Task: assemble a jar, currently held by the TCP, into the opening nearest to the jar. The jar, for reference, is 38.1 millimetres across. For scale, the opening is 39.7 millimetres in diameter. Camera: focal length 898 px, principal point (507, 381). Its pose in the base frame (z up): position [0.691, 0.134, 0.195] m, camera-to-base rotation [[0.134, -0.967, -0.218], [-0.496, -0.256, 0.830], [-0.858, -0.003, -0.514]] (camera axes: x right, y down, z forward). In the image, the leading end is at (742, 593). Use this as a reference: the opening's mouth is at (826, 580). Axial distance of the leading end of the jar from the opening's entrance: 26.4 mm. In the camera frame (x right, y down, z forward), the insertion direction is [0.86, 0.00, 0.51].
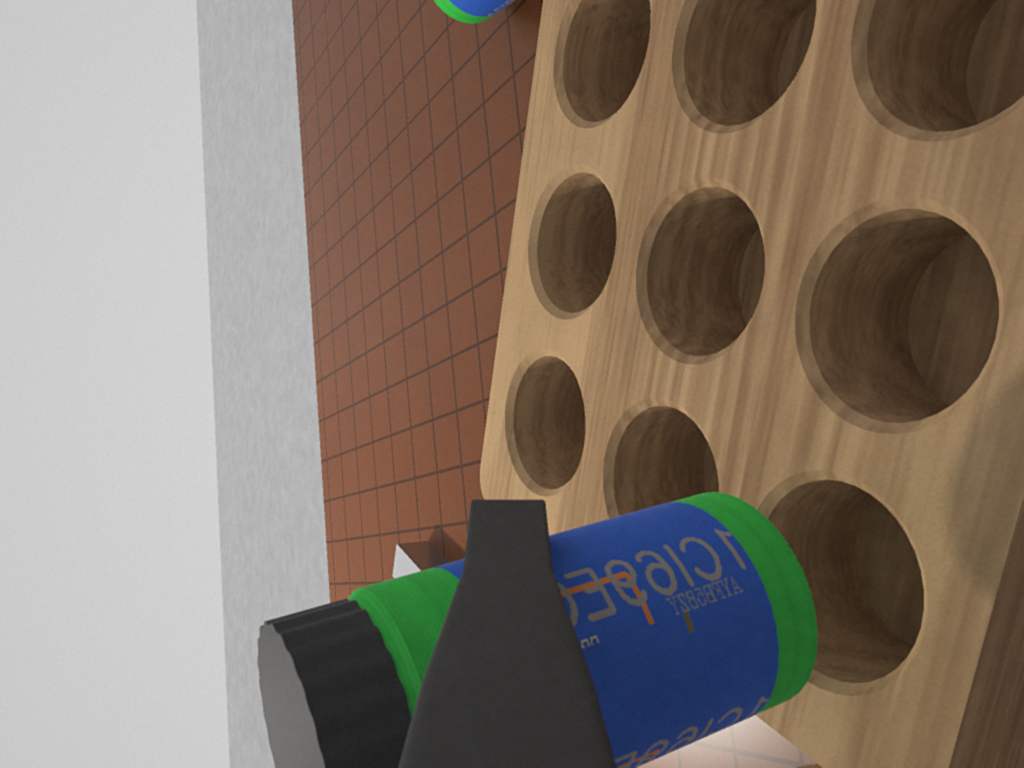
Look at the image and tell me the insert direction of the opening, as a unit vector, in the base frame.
[0.00, 0.00, -1.00]

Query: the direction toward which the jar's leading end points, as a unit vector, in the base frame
[0.17, -0.01, -0.99]

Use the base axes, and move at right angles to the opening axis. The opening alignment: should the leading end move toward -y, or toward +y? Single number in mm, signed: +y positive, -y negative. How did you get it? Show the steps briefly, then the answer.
Move toward the bottom of the picture ≈ 0.1 mm, along [-0.84, -0.54, 0.00]
Move further from the camera ≈ 3.6 mm, along [-0.54, 0.84, 0.00]
y: 0.1 × -0.54 + 3.6 × 0.84 = 3.0 mm
=> 3.0

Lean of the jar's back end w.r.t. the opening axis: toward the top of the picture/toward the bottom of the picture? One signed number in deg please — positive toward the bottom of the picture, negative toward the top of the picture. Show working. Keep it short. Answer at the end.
Leading end at (742, 593)
50 mm back along its center line: (498, 679)
If it were straight, that would be at (503, 632)
The difference has a component of 46.3 px toward the bottom of the picture
At about 6.85 px/mm, that's 46.3 / 6.85 = 6.8 mm
Its back end leans asin(6.8 / 50) = 8° that way, so its leading end points toward the top of the picture
=> 8

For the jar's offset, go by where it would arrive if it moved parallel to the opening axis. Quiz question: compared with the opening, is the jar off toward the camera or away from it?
Toward it

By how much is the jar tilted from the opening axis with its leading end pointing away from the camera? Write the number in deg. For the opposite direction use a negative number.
-6

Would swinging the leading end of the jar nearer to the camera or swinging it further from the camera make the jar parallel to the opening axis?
further

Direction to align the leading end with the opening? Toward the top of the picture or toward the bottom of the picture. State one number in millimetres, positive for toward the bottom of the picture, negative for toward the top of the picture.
0.1

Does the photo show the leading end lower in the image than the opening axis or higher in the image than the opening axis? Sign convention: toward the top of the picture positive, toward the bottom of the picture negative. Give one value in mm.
0.1

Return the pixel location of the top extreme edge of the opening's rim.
(802, 482)

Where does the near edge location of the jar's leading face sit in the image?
(808, 584)

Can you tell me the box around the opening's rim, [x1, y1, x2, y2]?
[752, 480, 916, 684]

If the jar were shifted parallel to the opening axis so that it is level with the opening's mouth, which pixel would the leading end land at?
(840, 577)
